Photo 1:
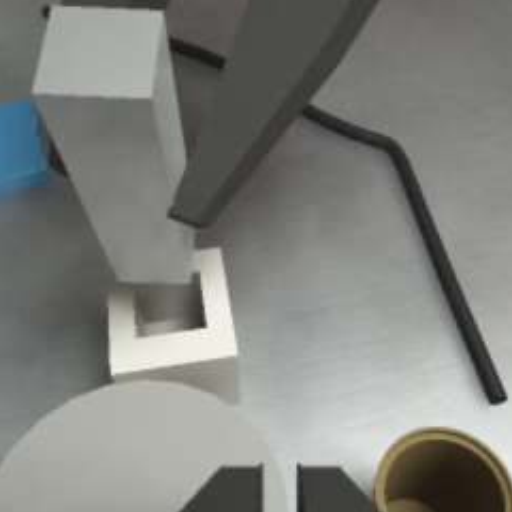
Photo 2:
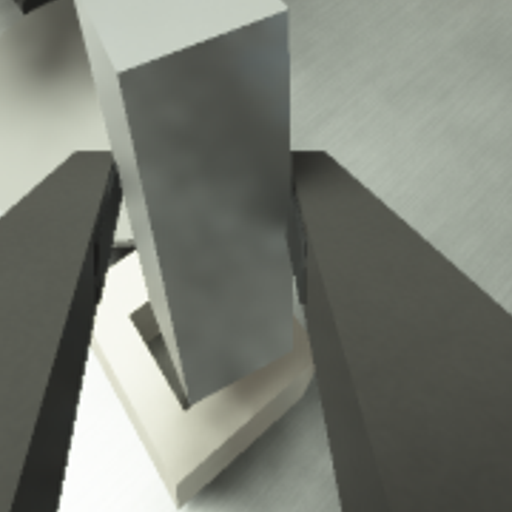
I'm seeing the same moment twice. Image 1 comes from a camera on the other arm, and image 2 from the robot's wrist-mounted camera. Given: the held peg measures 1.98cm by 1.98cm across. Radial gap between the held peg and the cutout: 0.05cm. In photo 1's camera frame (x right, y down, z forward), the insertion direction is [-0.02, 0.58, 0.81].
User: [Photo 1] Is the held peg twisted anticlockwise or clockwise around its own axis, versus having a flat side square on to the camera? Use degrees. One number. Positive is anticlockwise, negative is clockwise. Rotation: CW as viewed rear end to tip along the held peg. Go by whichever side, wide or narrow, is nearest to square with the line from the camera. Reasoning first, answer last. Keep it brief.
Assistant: Across its tip, its midline runs from x=123, y=249 to x=193, y=252
Square to the camera, that would run from x=123, y=260 to x=192, y=241
So it's rolled about 20° clockwise
Final answer: -20
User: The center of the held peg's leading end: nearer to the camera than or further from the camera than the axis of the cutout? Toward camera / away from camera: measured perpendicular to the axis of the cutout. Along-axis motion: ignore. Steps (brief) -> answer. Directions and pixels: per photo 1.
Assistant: Photo 1: tip at x=158, y=250, cutout at x=168, y=303
Photo 2: tip at x=218, y=323, cutout at x=197, y=328
Let g be the gap along the axis, d the offset away from photo 1's camera, and s the offset to the right in photo 1
s ≈ 0.3 mm
In photo 1 it looks 15.2 mm out along the axis: 0.55 g + 0.84 d = 15.2
In photo 2 it looks 0.8 mm out along the axis: 0.28 g - 0.7 d - 0.66 s = 0.8
Solving: g = 18.5 mm, d = 6.0 mm
Final answer: Further
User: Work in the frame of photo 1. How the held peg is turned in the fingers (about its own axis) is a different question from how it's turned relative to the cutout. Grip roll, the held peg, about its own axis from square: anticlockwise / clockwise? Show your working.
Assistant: Across its tip, its midline runs from x=123, y=249 to x=193, y=252
Square in the fingers, that would run from x=127, y=236 to x=189, y=264
So it's rolled about 24° anticlockwise
Final answer: Anticlockwise
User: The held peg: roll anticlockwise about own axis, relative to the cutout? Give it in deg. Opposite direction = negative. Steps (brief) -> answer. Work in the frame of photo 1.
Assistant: Across its tip, its midline runs from x=123, y=249 to x=193, y=252
Matched to the cutout, that would run from x=122, y=255 to x=193, y=245
So it's rolled about 11° clockwise
Final answer: -11
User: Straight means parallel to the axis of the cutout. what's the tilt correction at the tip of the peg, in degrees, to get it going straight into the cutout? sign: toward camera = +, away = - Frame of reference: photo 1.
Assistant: +11°
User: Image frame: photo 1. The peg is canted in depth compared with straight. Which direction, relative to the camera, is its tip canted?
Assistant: Away from the camera
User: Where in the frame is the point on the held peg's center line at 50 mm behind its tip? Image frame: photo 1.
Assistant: x=128, y=147
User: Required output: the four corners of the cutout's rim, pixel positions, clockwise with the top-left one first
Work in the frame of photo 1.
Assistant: x=132, y=280, x=199, y=271, x=207, y=328, x=135, y=338
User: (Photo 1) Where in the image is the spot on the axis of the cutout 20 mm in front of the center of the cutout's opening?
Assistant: x=160, y=264
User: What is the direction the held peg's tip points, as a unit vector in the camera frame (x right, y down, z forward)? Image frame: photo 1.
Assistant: [-0.04, 0.42, 0.91]
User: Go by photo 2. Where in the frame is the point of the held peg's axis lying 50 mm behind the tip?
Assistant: x=193, y=146
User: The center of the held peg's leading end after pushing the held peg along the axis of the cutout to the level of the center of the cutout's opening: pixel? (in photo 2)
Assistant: x=215, y=353
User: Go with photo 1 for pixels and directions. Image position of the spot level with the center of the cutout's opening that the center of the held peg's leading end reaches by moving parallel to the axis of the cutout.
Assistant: x=166, y=287
